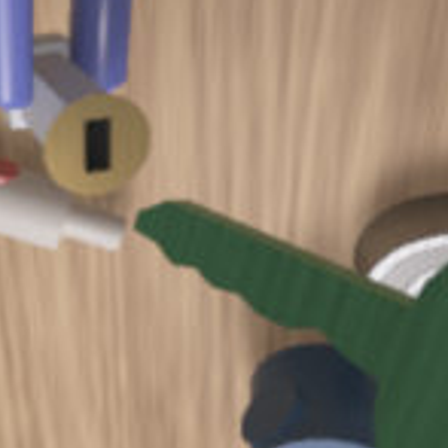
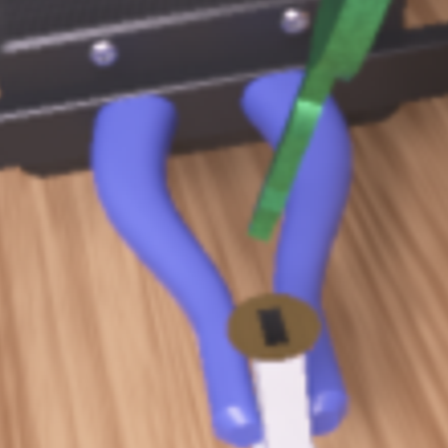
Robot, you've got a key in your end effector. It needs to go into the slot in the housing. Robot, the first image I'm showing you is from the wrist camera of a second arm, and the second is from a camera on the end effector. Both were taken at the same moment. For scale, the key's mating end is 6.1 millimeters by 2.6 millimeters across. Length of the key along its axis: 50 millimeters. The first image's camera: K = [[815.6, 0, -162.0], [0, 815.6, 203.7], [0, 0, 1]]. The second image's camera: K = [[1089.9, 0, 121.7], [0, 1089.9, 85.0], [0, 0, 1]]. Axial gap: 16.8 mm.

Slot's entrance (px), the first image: [97, 145]
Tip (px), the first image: [145, 220]
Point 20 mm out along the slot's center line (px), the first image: [167, 219]
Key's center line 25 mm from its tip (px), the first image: [409, 347]
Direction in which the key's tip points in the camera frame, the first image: [-0.39, -0.33, 0.86]
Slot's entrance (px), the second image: [273, 326]
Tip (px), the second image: [258, 234]
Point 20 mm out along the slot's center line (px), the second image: [260, 204]
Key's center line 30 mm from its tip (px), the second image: [343, 13]
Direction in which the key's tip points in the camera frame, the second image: [-0.23, 0.83, 0.51]
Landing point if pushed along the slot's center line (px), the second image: [269, 336]
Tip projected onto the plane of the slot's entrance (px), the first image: [91, 158]

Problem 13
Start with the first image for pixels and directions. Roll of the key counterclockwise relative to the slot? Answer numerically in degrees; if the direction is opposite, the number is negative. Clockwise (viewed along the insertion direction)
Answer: -16

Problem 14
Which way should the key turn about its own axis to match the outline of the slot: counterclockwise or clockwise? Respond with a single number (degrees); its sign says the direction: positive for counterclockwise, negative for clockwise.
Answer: 16

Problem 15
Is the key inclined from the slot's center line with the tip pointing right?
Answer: No

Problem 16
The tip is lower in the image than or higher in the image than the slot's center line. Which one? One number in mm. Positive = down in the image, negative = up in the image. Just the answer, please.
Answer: 1.5

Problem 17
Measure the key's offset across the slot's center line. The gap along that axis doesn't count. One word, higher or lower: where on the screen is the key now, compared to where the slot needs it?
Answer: lower
